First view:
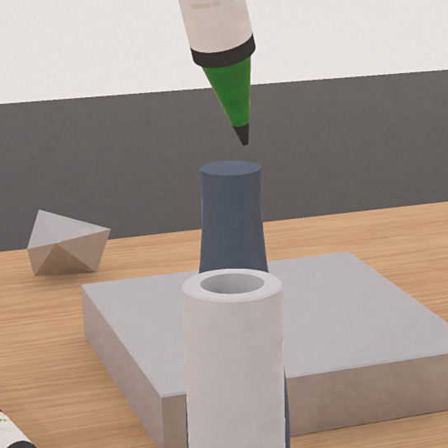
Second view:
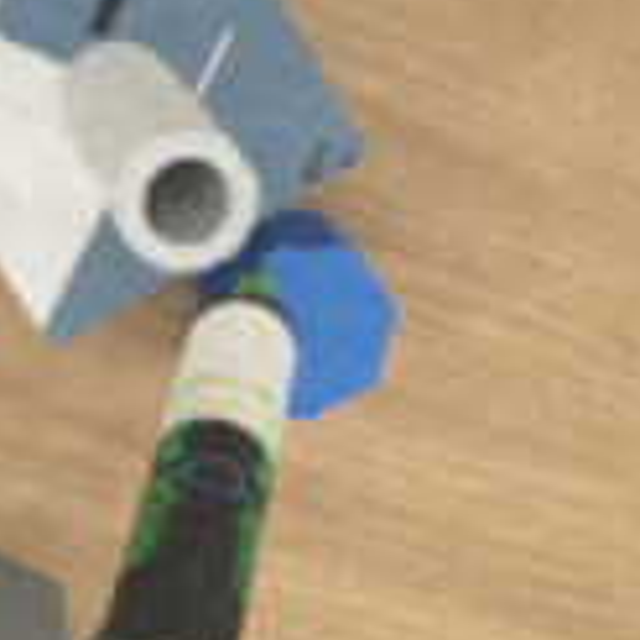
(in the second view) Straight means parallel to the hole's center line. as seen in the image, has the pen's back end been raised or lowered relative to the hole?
it's been lowered.
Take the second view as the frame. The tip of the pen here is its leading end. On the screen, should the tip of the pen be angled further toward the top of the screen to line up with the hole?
No
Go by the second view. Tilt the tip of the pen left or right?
Left
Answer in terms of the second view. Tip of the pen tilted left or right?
Right
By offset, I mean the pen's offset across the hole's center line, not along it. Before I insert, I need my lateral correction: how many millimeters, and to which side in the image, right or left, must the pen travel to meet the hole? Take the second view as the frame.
3.5 mm, left
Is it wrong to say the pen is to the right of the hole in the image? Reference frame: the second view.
No
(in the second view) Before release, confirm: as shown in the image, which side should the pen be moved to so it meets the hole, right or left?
Left
